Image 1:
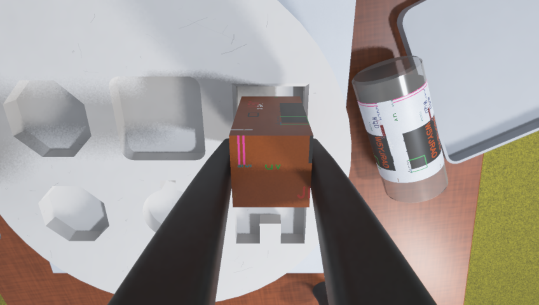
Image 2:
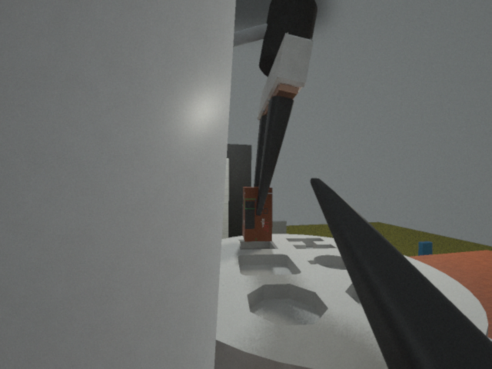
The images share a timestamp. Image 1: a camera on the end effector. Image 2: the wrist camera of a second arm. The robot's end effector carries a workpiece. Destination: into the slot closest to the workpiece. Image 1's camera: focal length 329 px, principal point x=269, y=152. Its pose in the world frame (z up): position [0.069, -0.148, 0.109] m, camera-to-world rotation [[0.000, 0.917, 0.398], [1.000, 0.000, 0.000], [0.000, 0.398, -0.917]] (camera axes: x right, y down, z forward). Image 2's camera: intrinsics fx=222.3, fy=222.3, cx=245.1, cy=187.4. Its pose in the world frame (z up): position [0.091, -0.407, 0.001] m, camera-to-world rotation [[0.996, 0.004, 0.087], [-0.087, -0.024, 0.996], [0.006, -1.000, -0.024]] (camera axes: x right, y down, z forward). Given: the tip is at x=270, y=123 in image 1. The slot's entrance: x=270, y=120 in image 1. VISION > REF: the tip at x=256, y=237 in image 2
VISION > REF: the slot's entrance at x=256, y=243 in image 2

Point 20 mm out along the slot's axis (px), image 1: x=270, y=132
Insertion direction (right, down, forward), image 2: [-0.01, 1.00, 0.02]
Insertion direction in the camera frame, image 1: [0.00, -0.40, 0.92]
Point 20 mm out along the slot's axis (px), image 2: x=257, y=227
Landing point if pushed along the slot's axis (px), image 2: x=256, y=243
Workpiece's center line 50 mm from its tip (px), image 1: x=271, y=162
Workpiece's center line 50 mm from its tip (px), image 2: x=256, y=195
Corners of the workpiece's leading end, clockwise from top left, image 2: x=242, y=235, x=267, y=234, x=272, y=241, x=244, y=241
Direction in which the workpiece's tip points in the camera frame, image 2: [-0.01, 1.00, 0.02]

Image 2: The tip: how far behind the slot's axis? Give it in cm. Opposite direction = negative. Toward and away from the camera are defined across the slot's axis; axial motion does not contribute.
0.00

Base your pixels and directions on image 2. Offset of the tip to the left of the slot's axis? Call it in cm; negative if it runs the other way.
0.04
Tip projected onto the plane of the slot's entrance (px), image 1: x=270, y=119
